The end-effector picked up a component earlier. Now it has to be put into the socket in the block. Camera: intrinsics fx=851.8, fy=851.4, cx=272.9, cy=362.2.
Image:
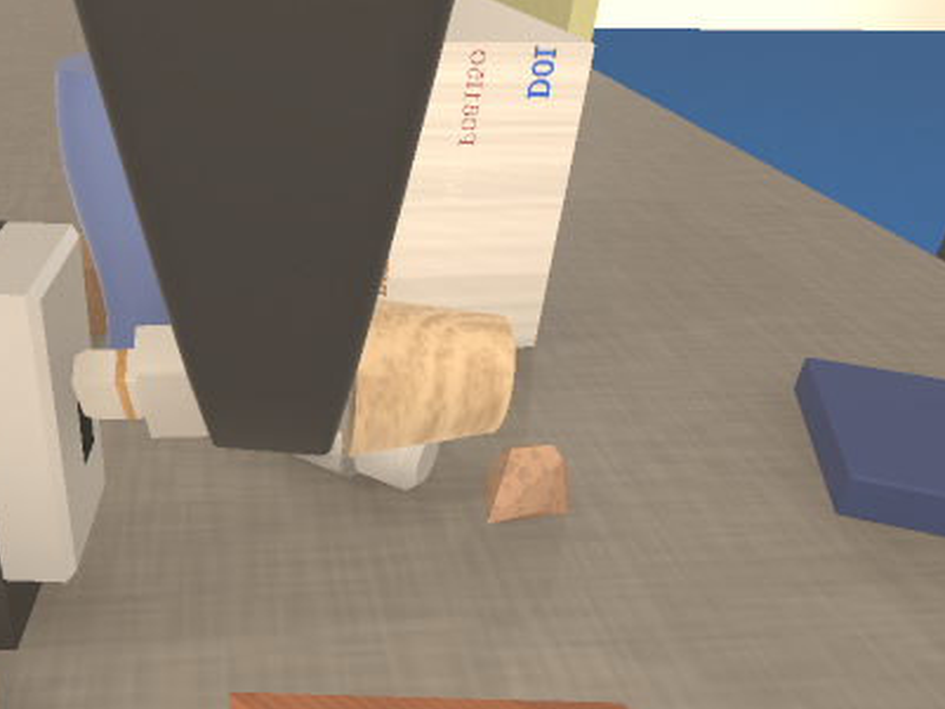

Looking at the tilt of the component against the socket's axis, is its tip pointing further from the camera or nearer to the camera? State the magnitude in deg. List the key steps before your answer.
Tip at [79, 386]
50 mm back along its center line: [430, 377]
If it were straight, that would be at [432, 399]
The difference has a component of 1.7 px further from the camera
At about 1.17 px/mm, that's 1.7 / 1.17 = 1.5 mm
Its back end leans asin(1.5 / 50) = 2° that way, so its tip points nearer to the camera
So: 2° nearer
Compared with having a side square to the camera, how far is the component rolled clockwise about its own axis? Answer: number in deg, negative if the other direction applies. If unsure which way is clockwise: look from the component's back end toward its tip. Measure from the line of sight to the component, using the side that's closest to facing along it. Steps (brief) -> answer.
Across its tip, its midline runs from [78, 399] to [81, 373]
Square to the camera, that would run from [80, 401] to [79, 370]
So it's rolled about 31° clockwise
So: 31
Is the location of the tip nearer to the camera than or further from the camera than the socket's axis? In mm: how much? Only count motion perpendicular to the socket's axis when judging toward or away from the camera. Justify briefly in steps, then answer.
Tip at [79, 386], socket at [85, 421]
Gap along the axis ≈ 0.6 mm
Pushed straight in, it lands at [75, 386]
Its miss has a component of 12.4 px nearer to the camera
Scale that way ≈ 1.7 px/mm
Offset = 12.4 / 1.7 = 7.3 mm
So: 7.3 mm nearer
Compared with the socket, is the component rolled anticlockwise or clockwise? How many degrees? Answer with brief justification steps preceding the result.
Across its tip, its midline runs from [78, 399] to [81, 373]
Matched to the socket, that would run from [76, 394] to [82, 378]
So it's rolled about 27° anticlockwise
So: 27° anticlockwise
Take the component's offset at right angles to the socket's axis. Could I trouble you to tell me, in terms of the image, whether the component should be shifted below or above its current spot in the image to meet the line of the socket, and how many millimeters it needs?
Below, 5.1 mm
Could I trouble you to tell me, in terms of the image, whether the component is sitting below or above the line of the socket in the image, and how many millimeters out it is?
Above, 5.1 mm
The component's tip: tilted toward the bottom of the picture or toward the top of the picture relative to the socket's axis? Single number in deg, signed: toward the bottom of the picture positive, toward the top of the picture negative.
4
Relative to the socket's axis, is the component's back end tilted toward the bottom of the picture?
No
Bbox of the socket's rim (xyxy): [76, 375, 94, 467]
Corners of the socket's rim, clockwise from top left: [87, 375], [94, 441], [84, 467], [76, 399]
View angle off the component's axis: 78°
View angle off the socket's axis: 76°
